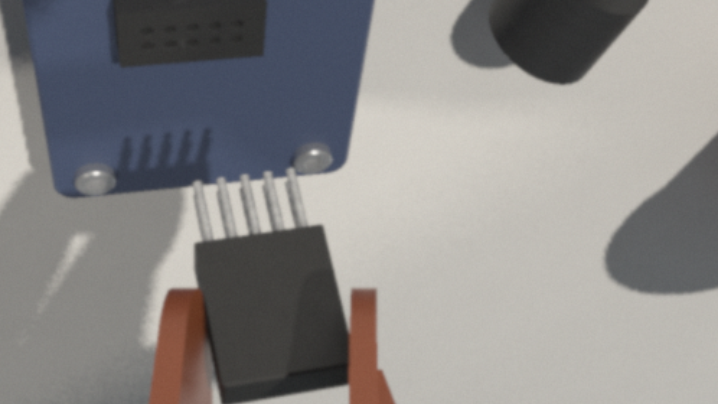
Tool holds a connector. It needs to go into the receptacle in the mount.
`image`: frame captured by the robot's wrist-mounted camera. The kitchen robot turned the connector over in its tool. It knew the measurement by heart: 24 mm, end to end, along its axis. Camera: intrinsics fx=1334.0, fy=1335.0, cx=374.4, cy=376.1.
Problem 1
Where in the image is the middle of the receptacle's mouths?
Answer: (192, 35)
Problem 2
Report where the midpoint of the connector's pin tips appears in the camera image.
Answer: (243, 182)
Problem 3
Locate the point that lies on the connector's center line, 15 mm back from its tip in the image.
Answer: (271, 307)
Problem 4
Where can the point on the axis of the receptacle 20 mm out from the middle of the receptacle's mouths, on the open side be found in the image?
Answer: (218, 181)
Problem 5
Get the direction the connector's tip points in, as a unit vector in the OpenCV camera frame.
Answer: [-0.22, -0.91, 0.34]
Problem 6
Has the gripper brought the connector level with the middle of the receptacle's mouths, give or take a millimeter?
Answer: no
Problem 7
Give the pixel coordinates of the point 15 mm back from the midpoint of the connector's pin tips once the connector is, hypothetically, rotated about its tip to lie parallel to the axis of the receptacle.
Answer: (266, 303)
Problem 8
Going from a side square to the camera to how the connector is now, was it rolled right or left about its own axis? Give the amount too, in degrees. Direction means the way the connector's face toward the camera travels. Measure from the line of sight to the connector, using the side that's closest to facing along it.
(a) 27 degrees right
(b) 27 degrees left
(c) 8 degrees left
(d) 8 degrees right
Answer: d
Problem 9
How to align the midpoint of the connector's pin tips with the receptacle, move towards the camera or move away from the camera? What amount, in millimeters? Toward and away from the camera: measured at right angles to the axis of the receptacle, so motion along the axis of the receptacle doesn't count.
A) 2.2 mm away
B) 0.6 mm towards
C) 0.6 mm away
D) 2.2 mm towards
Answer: B
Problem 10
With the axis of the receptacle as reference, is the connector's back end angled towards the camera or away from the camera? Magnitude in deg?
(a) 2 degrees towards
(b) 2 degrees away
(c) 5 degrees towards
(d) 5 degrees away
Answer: d
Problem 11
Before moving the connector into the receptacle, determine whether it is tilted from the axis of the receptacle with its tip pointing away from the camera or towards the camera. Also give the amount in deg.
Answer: 5 degrees towards
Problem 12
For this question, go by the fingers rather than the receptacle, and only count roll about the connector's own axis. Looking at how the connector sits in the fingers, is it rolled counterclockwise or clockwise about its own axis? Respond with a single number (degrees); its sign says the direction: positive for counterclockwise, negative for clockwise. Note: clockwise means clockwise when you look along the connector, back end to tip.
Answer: -7
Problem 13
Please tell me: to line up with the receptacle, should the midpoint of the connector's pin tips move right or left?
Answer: left
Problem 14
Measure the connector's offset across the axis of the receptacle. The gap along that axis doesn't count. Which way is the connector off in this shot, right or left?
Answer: It's off to the right.
